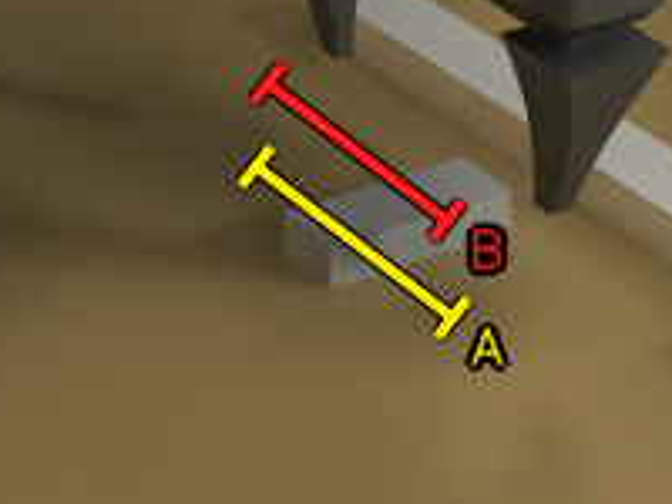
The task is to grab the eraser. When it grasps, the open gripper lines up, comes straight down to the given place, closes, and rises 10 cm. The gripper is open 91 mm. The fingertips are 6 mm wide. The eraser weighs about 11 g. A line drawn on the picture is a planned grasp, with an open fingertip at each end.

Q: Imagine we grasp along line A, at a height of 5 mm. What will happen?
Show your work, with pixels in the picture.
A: Open fingertips: [256, 166] and [452, 317]
Way in: clear.
The fingers overlap it by 6 mm from their tips.
Width at the pads: 21 mm
Once gripped, the pads press on it head-on.
Weight: about 11 g
Center of mass: [398, 221], 14 mm horizontally from the middle of where it's gripped
The pads can hold that.
Answer: It's held firmly, and lifts cleanly.
